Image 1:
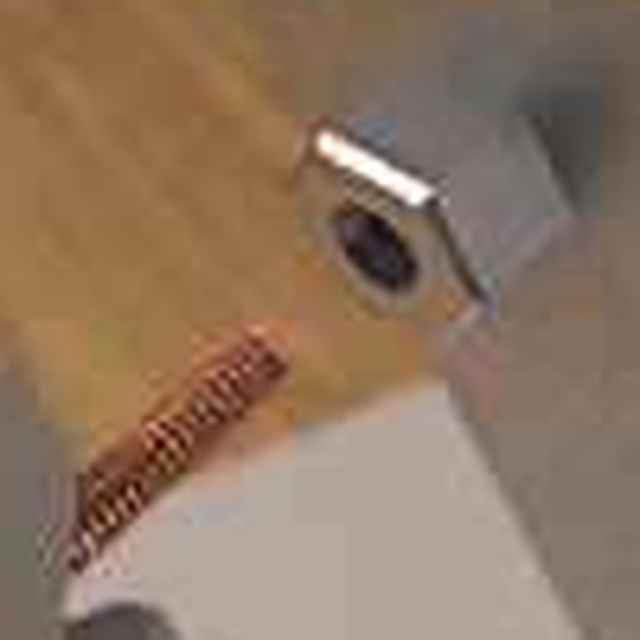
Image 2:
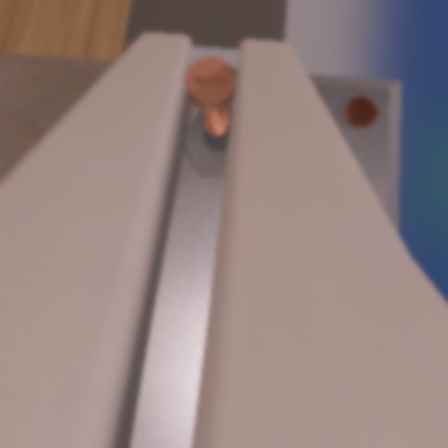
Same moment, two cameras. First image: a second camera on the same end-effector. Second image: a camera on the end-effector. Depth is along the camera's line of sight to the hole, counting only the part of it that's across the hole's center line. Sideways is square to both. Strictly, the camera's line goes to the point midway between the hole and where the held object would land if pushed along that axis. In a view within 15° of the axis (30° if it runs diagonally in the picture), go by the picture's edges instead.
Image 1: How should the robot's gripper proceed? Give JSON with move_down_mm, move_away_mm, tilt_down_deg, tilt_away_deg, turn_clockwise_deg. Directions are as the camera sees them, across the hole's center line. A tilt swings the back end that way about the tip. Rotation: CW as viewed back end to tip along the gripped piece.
{"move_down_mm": 0.0, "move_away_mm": -0.2, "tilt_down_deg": 0, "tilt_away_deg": 0, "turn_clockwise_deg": 0}
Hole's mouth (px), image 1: (376, 250)
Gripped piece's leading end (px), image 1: (266, 351)
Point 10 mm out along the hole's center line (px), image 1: (208, 405)
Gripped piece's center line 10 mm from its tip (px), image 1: (91, 511)
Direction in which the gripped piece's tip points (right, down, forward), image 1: [0.70, -0.58, 0.42]
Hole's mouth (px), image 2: (219, 135)
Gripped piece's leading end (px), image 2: (217, 123)
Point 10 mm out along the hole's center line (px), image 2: (216, 119)
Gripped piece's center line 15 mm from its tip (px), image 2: (213, 95)
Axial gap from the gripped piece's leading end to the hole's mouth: 6.5 mm
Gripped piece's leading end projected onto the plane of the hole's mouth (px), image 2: (218, 134)
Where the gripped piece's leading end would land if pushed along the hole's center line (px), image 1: (374, 251)
